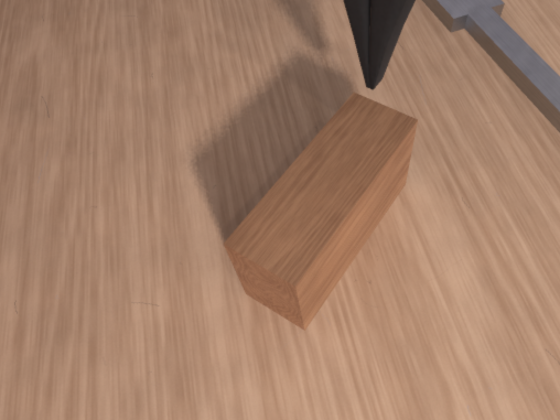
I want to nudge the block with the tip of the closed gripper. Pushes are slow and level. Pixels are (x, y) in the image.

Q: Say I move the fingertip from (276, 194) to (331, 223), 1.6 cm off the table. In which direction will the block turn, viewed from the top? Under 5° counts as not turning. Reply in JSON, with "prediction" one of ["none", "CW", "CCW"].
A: {"prediction": "none"}
